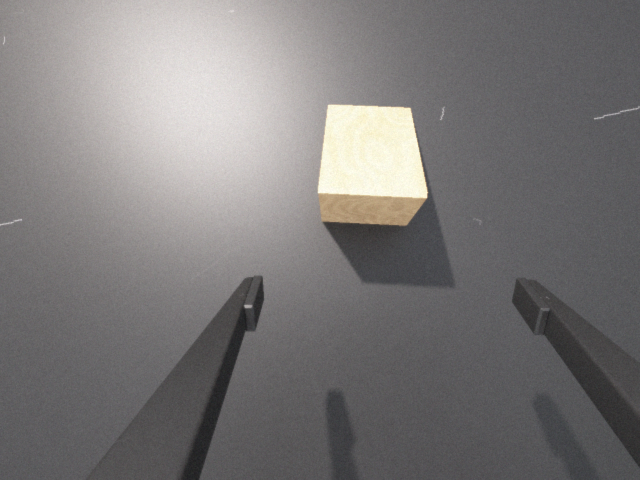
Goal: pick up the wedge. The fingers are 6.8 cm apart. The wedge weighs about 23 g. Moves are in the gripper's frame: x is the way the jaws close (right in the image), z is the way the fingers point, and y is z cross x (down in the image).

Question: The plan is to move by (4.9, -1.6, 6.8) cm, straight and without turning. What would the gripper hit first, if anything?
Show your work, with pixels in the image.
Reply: Path of the gripper's tip: (387, 288) to (496, 165)
Height above the table: 5.4 cm to 0.7 cm
After 4.6 cm, a finger hits the wedge at (354, 201).
Answer: The wedge

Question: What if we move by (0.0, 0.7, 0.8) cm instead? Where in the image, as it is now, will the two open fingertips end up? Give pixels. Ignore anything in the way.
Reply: (269, 295) and (499, 297)

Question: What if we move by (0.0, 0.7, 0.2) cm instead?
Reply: (266, 303) and (505, 305)

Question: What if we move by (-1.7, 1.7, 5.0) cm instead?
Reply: (242, 260) and (413, 261)

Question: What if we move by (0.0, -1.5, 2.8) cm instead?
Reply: (274, 200) and (489, 201)

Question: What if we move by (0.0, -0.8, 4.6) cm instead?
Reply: (281, 204) and (469, 204)

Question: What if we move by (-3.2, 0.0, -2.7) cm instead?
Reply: (100, 348) and (409, 353)
